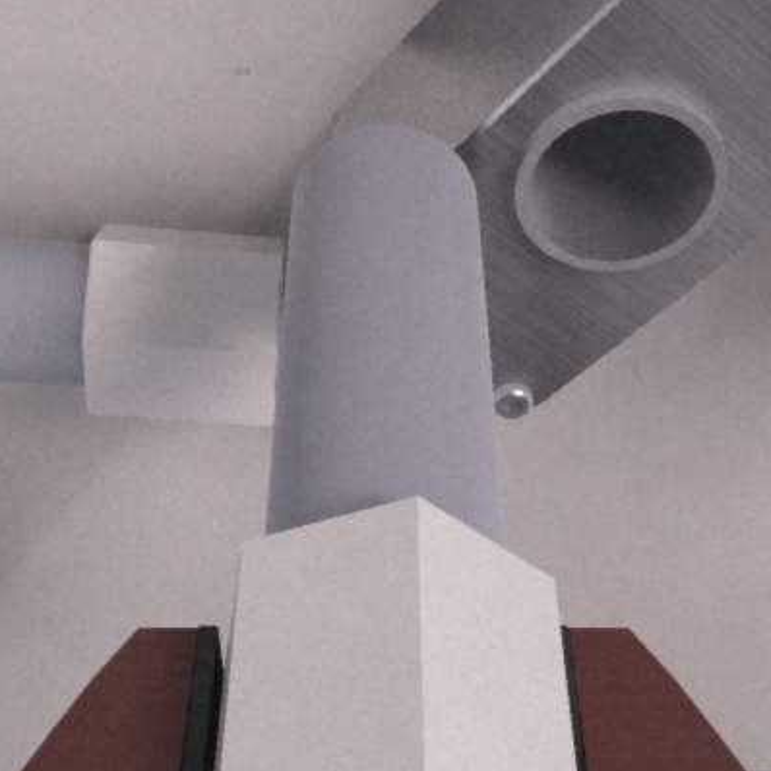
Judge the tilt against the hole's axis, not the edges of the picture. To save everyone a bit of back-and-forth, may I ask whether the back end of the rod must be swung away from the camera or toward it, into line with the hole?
Away

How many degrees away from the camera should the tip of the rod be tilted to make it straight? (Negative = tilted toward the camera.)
-5°

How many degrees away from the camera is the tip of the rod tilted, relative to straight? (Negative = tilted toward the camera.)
5°

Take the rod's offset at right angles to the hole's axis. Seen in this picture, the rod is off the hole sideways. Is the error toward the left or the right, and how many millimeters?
Toward the left, 34 mm
